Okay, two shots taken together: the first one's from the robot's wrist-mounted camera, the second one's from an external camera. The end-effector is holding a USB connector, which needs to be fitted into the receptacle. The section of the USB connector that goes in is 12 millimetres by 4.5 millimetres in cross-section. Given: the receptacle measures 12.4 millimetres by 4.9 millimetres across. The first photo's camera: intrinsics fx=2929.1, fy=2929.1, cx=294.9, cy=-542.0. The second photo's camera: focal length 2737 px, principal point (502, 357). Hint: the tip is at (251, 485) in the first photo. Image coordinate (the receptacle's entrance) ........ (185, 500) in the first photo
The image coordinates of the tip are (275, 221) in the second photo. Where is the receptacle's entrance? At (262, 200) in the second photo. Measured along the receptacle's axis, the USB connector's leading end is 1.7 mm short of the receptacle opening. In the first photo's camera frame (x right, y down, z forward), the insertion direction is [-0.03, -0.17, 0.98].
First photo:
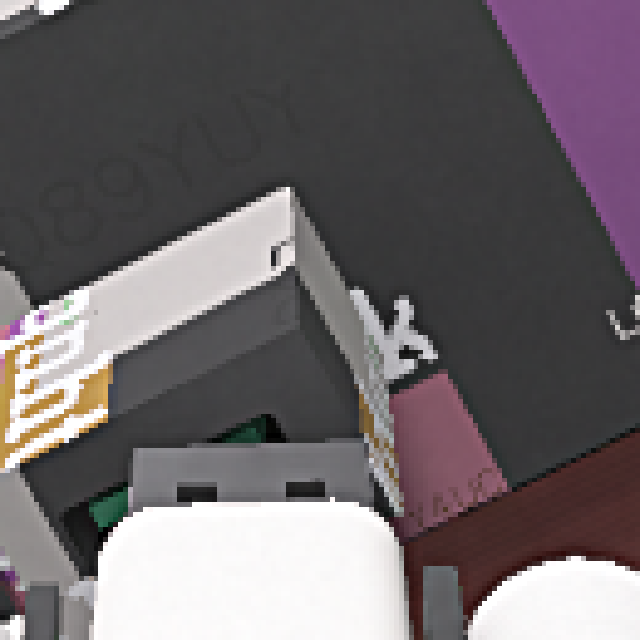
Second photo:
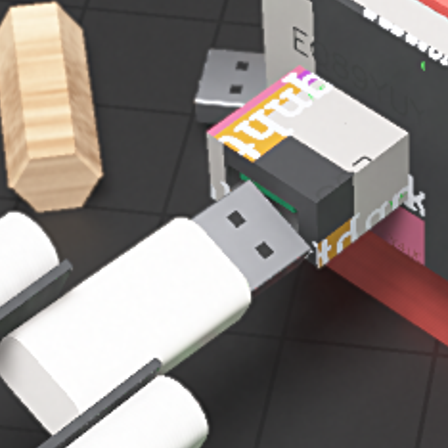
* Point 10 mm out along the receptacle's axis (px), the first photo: (183, 609)
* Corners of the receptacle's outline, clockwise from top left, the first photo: (56, 514), (270, 409), (313, 487), (100, 591)
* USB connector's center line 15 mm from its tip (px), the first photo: (251, 628)
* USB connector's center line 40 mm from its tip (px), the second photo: (45, 383)
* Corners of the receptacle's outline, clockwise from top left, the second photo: (227, 163), (297, 209), (298, 236), (229, 191)
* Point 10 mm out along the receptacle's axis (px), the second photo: (207, 241)
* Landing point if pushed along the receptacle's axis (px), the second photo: (284, 214)
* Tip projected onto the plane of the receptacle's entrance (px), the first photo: (251, 467)
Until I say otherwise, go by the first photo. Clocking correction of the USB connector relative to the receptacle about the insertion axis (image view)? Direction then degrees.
CCW 25.5 deg
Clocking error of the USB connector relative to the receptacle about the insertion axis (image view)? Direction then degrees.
CW 25.5 deg
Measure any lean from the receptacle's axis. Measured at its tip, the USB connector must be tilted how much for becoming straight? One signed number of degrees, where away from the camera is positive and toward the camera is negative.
-5.0°
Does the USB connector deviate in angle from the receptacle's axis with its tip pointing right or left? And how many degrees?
Right, 0.9 deg
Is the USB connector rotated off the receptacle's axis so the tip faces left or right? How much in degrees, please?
Right, 0.9 deg
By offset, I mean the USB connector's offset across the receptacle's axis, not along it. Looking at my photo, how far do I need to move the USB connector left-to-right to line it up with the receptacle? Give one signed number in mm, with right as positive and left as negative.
-3.4 mm
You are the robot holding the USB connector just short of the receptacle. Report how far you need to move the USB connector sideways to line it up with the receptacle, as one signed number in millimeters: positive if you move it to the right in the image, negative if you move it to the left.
-3.4 mm
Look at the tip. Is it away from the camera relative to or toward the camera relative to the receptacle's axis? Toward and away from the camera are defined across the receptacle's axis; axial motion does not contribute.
Toward
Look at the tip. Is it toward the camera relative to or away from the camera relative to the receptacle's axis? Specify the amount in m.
Toward, 0.0018 m
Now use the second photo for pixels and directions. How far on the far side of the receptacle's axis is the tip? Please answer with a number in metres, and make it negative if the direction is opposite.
-0.0023
